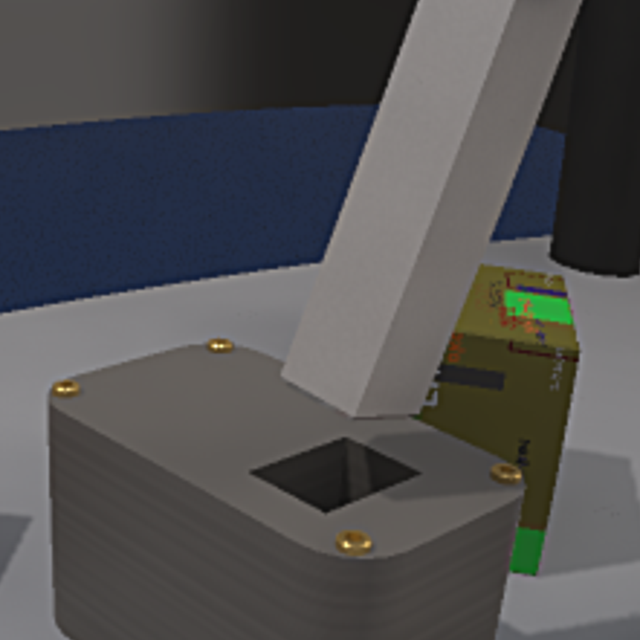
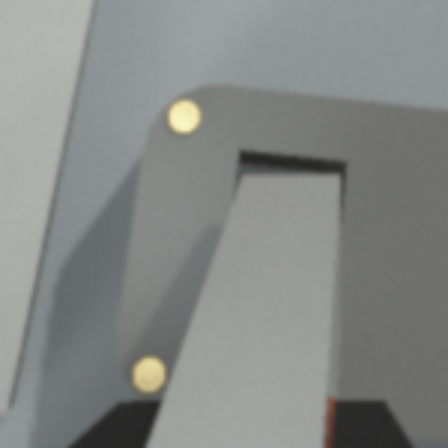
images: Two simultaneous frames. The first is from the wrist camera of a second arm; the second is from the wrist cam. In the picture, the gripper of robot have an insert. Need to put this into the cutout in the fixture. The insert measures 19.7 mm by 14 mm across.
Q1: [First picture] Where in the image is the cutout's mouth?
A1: (336, 472)
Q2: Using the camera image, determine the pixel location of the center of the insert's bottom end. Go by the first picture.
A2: (348, 402)
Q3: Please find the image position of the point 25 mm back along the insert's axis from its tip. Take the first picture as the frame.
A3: (408, 250)
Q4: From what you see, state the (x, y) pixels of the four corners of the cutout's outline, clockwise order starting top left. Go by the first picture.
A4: (247, 472), (345, 436), (423, 473), (325, 513)
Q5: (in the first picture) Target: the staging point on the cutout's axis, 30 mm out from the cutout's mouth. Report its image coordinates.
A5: (354, 288)
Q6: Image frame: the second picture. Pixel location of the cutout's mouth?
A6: (285, 232)
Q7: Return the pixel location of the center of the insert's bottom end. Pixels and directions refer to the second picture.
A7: (292, 242)
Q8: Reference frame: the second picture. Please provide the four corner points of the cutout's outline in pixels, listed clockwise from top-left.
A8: (239, 149), (347, 161), (332, 316), (220, 305)
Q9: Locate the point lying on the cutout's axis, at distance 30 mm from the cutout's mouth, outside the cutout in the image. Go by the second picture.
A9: (305, 233)
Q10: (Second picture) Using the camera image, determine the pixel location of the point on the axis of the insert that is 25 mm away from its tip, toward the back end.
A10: (282, 301)
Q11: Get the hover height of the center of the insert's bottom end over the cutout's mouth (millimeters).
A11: 11
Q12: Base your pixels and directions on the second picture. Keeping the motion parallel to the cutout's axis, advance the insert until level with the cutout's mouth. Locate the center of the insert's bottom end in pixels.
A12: (285, 241)
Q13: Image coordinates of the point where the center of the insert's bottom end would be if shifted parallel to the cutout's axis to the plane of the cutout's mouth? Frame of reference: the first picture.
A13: (341, 469)
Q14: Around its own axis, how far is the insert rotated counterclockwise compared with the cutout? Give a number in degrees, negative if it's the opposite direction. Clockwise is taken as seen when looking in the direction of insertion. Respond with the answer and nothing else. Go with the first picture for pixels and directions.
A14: +7
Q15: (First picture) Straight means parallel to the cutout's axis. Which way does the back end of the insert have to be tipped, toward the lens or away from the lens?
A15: Toward the lens
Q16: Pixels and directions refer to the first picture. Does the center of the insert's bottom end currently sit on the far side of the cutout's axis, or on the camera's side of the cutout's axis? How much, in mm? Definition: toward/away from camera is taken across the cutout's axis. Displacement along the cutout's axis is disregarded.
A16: 1 mm to the far side
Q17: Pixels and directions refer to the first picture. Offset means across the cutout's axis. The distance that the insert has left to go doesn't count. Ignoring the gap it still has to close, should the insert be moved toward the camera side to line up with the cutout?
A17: Yes
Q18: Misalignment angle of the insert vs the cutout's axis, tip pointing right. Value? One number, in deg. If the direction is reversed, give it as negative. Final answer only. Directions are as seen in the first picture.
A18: -15
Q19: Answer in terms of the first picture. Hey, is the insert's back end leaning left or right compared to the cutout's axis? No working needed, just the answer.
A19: Right
